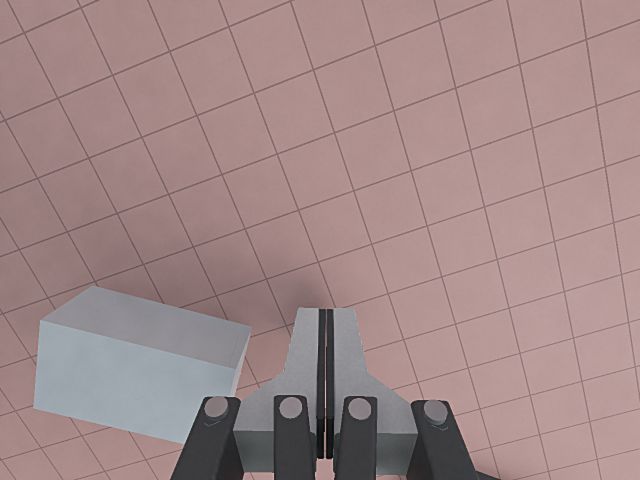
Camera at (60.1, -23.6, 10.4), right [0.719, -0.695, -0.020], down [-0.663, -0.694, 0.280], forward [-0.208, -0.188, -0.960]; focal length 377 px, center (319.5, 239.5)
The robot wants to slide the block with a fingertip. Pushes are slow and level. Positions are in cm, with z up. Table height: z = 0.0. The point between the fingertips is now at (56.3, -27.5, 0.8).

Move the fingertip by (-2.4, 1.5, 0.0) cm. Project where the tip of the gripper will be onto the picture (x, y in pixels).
(228, 347)

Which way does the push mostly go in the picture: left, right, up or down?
left

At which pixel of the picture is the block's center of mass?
(150, 364)

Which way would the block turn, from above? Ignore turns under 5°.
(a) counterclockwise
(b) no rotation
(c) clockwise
b
